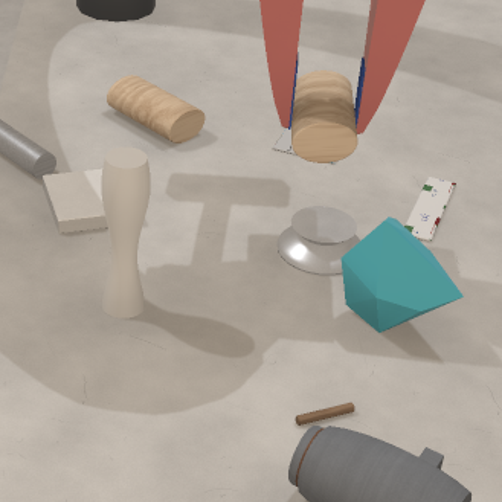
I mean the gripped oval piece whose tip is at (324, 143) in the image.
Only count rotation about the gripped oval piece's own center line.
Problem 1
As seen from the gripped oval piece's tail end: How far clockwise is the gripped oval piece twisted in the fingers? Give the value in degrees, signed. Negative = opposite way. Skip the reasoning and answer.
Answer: 9
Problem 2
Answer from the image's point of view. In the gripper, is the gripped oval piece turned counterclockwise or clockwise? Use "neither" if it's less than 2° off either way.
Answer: Counterclockwise
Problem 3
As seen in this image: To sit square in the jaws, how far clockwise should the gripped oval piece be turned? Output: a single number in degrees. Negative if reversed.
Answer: 9
